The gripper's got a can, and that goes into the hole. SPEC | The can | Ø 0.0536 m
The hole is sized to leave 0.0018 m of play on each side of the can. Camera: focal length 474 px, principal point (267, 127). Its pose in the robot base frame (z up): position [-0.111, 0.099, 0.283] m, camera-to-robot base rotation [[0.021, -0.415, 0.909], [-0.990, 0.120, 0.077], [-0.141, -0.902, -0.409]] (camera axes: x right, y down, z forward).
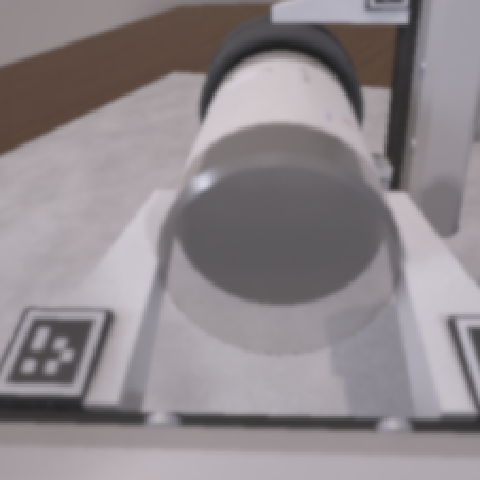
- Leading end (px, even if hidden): (280, 118)
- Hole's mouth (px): (281, 115)
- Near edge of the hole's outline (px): (281, 43)
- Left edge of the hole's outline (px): (209, 114)
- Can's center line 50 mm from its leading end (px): (279, 178)
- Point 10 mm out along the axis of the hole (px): (281, 124)
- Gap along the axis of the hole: 2.3 mm
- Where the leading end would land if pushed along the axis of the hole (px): (280, 116)
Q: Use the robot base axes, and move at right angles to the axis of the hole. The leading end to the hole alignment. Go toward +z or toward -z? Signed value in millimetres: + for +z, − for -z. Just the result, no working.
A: 0.4
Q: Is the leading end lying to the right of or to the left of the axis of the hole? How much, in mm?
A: Left, 0.3 mm
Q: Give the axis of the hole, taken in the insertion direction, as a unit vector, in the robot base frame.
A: [1.00, 0.00, -0.04]
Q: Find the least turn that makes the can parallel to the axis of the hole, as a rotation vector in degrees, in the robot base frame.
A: [0, 0, 0]
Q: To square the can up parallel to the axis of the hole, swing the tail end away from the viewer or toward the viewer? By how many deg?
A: 0°
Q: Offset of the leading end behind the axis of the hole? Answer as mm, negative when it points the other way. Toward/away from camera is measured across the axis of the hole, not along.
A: 0.4
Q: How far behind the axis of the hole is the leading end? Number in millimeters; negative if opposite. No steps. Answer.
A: 0.4
